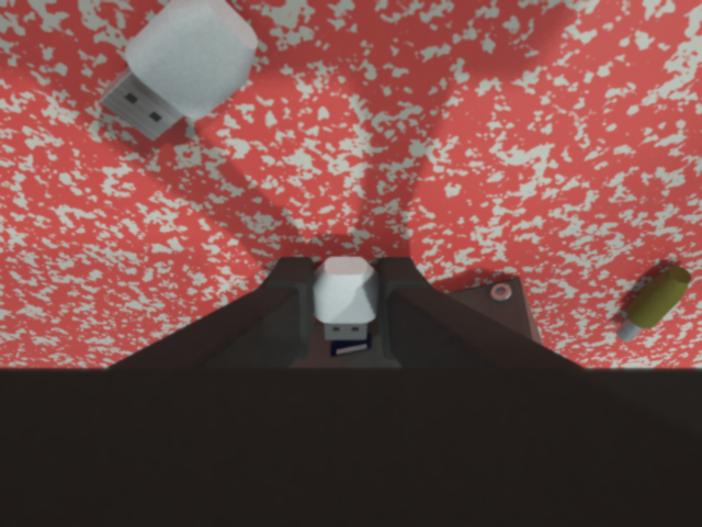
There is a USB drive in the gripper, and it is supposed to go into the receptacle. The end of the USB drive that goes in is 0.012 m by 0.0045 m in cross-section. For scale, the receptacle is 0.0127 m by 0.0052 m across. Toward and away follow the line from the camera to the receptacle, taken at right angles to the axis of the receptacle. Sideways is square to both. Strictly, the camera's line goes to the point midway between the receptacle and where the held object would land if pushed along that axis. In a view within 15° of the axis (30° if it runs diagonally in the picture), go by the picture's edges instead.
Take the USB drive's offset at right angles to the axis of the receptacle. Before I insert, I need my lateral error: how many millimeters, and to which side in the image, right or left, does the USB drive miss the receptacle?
1.2 mm, right
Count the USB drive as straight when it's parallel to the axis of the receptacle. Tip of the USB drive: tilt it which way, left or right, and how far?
21° to the right
